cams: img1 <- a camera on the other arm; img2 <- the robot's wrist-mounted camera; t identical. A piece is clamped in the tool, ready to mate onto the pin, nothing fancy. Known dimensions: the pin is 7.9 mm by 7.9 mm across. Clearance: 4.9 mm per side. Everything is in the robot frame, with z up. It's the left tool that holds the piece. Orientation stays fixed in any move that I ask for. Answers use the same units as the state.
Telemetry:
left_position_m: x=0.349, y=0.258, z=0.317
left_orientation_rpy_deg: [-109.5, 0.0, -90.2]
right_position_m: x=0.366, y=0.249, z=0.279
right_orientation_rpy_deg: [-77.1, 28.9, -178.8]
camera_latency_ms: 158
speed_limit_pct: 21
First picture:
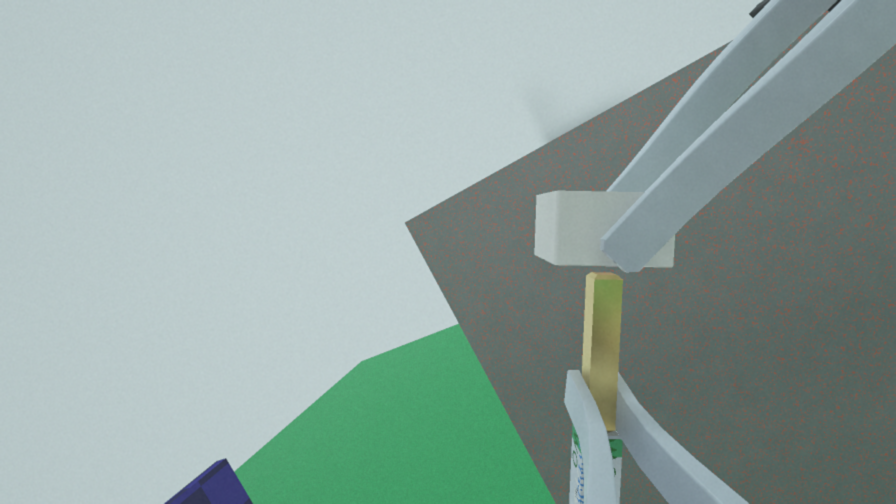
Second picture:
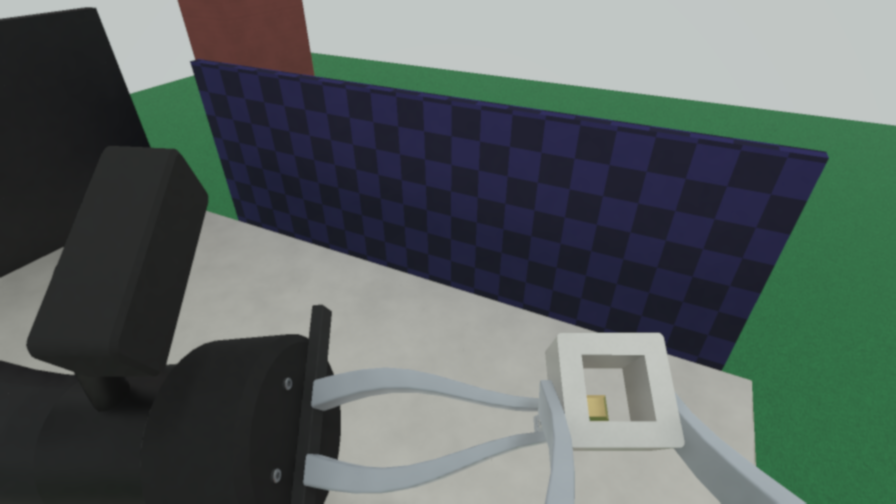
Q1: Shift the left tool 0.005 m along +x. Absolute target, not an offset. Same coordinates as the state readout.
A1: x=0.354, y=0.258, z=0.317
